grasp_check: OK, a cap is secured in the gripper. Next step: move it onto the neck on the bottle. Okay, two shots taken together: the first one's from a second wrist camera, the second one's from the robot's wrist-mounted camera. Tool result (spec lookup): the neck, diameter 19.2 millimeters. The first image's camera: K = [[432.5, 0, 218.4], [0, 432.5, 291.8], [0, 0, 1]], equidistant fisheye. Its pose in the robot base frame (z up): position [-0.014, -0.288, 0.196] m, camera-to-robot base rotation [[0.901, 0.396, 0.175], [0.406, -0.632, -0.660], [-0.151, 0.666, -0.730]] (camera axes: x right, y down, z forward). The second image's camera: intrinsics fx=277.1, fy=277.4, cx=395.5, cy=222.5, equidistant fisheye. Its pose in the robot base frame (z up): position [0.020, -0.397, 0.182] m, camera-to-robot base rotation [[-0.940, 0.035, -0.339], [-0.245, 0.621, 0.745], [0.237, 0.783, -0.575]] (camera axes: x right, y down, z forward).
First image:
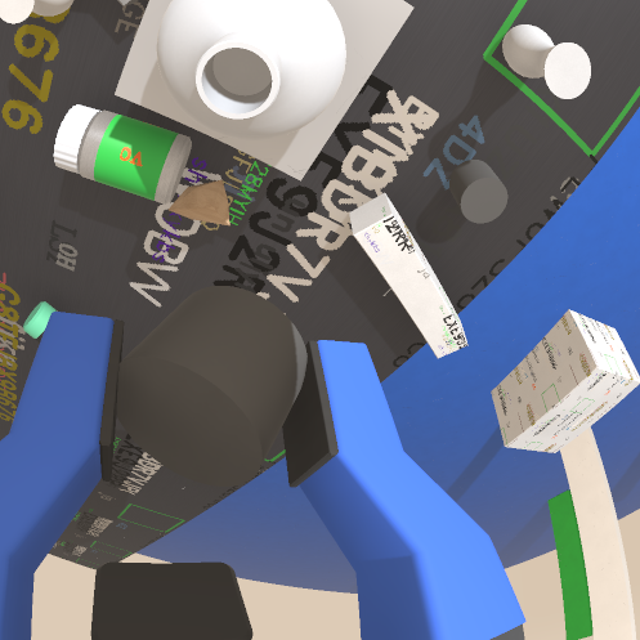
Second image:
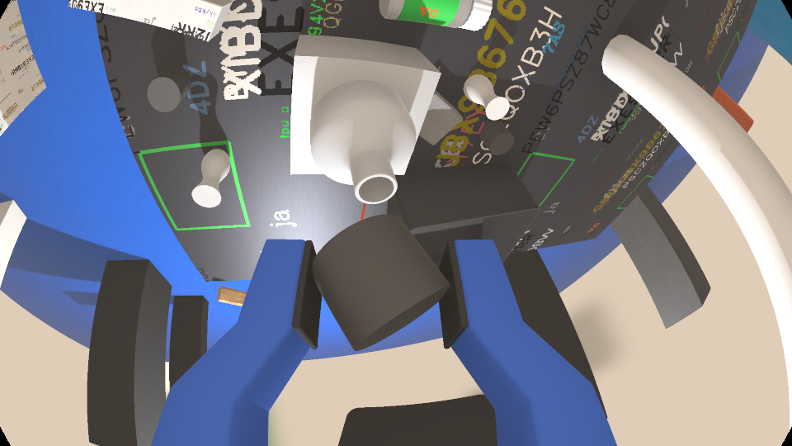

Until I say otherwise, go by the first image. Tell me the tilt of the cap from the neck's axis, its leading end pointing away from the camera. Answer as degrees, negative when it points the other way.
6
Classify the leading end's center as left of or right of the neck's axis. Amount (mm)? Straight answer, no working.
12.4 mm right
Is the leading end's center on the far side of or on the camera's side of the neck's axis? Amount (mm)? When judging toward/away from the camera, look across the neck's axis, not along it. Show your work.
The first image: leading end at [238, 349], neck at [236, 81]
The second image: leading end at [358, 250], neck at [376, 190]
Let g be the gap along the axis, d the offset away from the first image's camera, and s the offset to the right in the first image
s ≈ 12.4 mm
In the first image it looks 39.4 mm out along the axis: 0.27 g + 0.94 d - 0.22 s = 39.4
In the second image it looks 12.6 mm out along the axis: 0.73 g - 0.67 d - 0.09 s = 12.6
Solving: g = 47.4 mm, d = 31.2 mm
Answer: 31.2 mm to the far side
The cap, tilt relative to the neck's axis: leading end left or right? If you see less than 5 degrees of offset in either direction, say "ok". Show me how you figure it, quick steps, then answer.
Leading end at [238, 349]
20 mm back along its center line: [180, 428]
If it were straight, that would be at [221, 452]
The difference has a component of 46.5 px left
At about 6.94 px/mm, that's 46.5 / 6.94 = 6.7 mm
Its tail end leans asin(6.7 / 20) = 20° that way, so its leading end points right
Answer: Right
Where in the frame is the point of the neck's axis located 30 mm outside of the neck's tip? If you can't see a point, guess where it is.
[215, 126]
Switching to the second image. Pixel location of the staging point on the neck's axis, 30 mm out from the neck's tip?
[392, 247]
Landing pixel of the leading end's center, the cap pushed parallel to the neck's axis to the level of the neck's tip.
[338, 136]
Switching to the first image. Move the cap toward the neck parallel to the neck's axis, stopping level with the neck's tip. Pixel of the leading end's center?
[260, 208]
